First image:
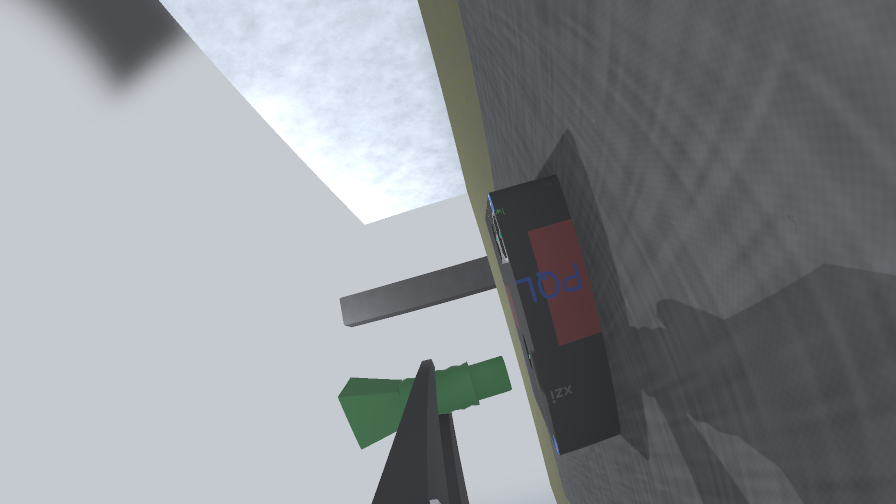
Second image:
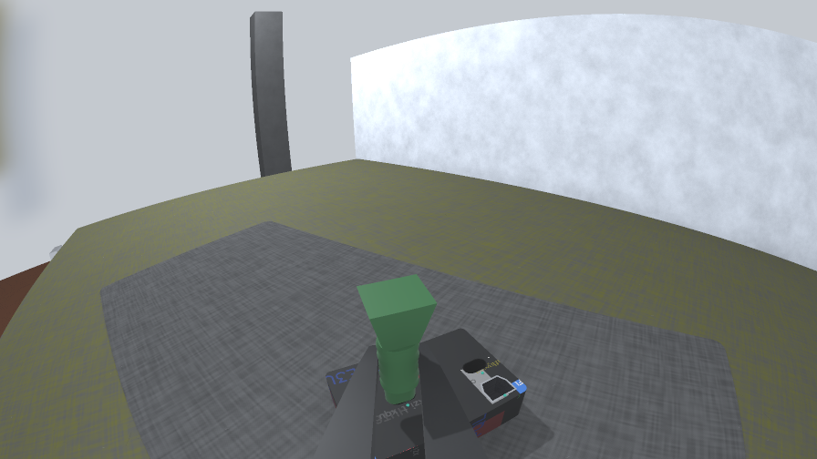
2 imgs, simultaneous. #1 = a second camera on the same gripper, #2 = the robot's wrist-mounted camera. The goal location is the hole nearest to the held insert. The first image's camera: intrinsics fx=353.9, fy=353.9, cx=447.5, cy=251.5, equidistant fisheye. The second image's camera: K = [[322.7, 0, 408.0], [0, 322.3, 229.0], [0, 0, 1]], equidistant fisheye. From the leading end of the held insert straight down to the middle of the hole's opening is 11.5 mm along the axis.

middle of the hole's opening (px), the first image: [527, 352]
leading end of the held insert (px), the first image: [506, 372]
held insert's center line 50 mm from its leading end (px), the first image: [397, 403]
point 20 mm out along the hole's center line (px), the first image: [485, 364]
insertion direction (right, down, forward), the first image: [0.96, -0.28, -0.07]
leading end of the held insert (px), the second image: [400, 395]
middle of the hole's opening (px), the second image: [401, 396]
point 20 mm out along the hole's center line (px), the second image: [400, 373]
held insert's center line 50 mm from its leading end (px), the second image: [396, 331]
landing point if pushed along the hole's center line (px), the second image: [401, 408]
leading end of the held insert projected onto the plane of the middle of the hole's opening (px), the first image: [532, 365]
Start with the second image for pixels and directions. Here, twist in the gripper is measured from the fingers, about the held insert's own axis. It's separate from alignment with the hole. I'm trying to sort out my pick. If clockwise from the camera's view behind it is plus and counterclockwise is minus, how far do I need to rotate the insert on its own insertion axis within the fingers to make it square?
18.1°
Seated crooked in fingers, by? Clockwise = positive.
-18.1°
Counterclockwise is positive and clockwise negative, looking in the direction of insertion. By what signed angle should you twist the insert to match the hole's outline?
+6.3°
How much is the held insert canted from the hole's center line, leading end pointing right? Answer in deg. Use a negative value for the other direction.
-0.7
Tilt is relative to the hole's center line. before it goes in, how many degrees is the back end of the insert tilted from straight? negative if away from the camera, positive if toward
+4.1°
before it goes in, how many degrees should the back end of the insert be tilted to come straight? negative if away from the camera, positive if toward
-4.1°
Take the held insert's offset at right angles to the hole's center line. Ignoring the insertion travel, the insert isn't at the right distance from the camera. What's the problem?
It's too close to the camera.
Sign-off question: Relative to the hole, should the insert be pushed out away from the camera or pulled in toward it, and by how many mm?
Out away from the camera, 9.2 mm
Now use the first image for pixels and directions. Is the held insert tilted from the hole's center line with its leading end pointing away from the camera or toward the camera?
away
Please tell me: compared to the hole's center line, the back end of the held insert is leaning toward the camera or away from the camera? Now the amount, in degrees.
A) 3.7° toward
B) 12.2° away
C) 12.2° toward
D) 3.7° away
A
